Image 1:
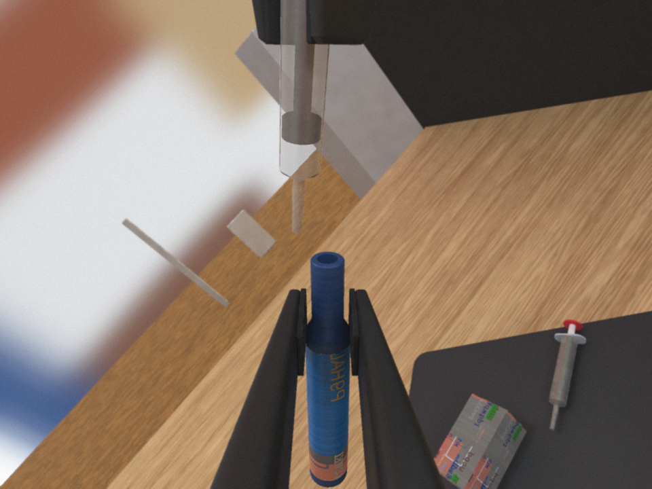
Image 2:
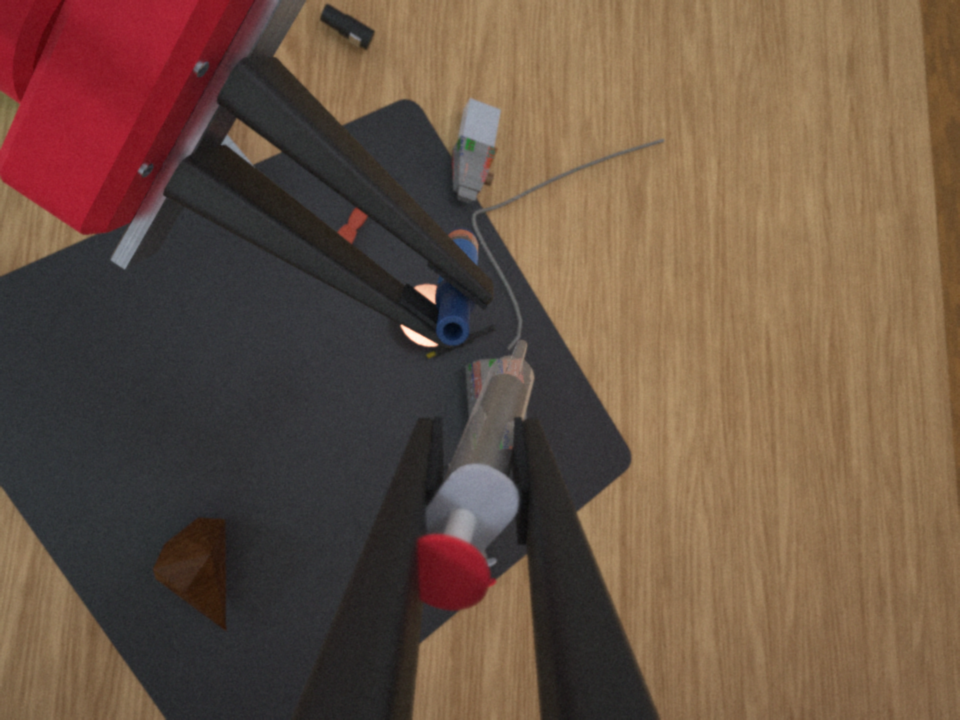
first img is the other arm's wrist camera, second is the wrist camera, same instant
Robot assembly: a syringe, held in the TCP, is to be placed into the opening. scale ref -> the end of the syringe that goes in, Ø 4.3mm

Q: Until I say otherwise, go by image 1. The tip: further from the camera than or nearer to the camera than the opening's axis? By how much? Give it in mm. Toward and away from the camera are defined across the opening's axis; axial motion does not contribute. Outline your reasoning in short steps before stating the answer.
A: Image 1: tip at [297, 230], opening at [327, 258]
Image 2: tip at [521, 344], opening at [452, 331]
Let g be the gap along the axis, d the offset away from image 1's camera, and s the offset to the right in image 1
s ≈ -9.6 mm
In image 1 it looks 9.7 mm out along the axis: 0.89 g + 0.46 d + 0.02 s = 9.7
In image 2 it looks 22.6 mm across the axis (right is positive): 0.86 d - 0.51 s = 22.6
Solving: g = 0.5 mm, d = 20.6 mm
Final answer: 20.6 mm further
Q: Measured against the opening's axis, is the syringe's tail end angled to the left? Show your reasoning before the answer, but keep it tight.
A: Tip at [297, 230]
50 mm back along its center line: [303, 82]
If it were straight, that would be at [290, 76]
The difference has a component of 13.0 px to the right
At about 3.49 px/mm, that's 13.0 / 3.49 = 3.7 mm
Its tail end leans asin(3.7 / 50) = 4° that way, so its tip points to the left
Final answer: No
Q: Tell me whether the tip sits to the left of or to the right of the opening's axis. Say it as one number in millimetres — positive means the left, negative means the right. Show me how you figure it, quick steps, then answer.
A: Tip at [297, 230], opening at [327, 258]
Gap along the axis ≈ 0.5 mm
Pushed straight in, it lands at [297, 232]
Its miss has a component of 29.5 px to the left
Scale that way ≈ 3.06 px/mm
Offset = 29.5 / 3.06 = 9.6 mm
Final answer: 9.6
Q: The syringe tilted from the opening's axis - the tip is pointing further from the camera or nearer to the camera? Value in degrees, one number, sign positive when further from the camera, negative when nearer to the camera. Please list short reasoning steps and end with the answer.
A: If it were straight, the syringe would be seen about 66° from end-on
It's seen about 56° from end-on
Its tail end leans 66 - 56 = 10° nearer to the camera, so its tip points further from the camera
Final answer: 10
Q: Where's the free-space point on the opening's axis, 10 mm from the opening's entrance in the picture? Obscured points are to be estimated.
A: [327, 228]
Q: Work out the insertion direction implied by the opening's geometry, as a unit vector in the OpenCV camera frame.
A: [0.00, 0.90, 0.43]
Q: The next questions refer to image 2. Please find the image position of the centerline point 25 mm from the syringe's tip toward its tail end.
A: [510, 378]
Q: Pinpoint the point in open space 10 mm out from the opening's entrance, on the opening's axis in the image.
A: [451, 345]
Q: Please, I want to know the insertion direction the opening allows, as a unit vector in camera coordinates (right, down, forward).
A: [0.00, -0.46, 0.89]
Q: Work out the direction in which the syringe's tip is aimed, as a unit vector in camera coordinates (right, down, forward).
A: [0.19, -0.41, 0.89]
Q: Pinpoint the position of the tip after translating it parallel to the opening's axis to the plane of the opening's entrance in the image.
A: [521, 344]
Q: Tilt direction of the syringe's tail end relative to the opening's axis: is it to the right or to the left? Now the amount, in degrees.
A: 11 deg left
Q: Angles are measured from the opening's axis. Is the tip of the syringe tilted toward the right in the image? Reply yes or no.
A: yes
